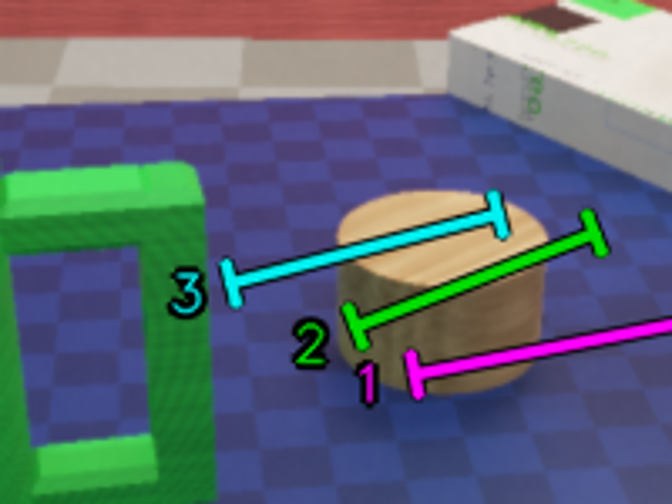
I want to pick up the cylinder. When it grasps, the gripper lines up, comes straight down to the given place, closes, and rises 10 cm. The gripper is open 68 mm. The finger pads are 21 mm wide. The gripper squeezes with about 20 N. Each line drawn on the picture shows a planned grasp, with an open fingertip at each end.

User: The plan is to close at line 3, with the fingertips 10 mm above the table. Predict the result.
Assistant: It slips out as the fingers close.
